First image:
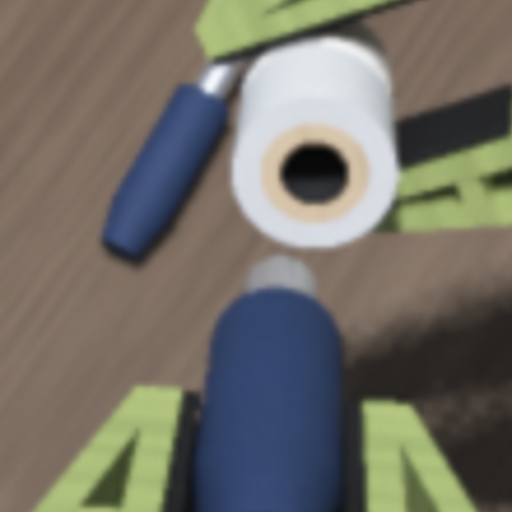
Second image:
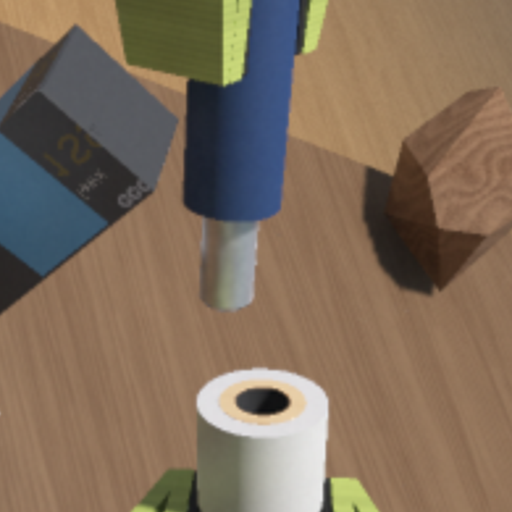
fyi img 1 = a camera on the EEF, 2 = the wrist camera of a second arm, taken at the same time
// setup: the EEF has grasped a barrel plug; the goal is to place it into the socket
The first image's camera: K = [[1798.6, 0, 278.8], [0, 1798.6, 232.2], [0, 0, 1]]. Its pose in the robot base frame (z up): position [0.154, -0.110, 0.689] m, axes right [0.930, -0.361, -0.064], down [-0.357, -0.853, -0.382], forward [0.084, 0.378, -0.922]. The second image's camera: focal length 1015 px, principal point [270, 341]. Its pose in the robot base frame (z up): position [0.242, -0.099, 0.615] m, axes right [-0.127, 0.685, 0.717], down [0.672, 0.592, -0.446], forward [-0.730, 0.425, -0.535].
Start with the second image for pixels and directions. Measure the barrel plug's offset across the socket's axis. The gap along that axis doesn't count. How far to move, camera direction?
4.7 mm toward the camera.

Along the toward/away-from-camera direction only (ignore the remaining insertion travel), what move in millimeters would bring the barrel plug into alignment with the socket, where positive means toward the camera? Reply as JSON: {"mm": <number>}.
{"mm": 4.7}

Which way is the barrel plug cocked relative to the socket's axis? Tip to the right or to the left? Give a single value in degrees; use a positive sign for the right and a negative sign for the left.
-3

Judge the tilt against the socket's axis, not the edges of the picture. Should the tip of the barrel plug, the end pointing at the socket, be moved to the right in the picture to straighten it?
Yes

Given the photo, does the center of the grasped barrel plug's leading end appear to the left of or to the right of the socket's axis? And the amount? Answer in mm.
4.0 mm left

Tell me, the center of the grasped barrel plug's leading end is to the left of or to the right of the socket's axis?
left
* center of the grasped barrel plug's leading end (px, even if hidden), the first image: [280, 284]
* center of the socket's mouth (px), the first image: [314, 173]
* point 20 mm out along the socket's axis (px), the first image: [311, 288]
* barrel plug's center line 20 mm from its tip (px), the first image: [272, 405]
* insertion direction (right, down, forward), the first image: [0.03, -0.44, 0.90]
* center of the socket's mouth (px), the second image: [262, 401]
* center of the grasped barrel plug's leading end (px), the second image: [225, 303]
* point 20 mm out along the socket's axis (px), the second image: [267, 217]
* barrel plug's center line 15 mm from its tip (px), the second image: [234, 163]
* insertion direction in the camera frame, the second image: [-0.03, 0.89, 0.46]
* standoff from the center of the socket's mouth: 8.7 mm
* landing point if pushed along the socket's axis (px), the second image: [224, 378]
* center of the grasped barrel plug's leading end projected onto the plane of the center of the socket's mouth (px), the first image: [283, 235]

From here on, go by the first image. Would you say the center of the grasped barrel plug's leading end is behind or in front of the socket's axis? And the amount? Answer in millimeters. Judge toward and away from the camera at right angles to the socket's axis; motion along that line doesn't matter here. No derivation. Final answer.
5.7 mm behind

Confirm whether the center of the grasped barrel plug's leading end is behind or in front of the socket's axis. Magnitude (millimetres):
5.7 mm behind
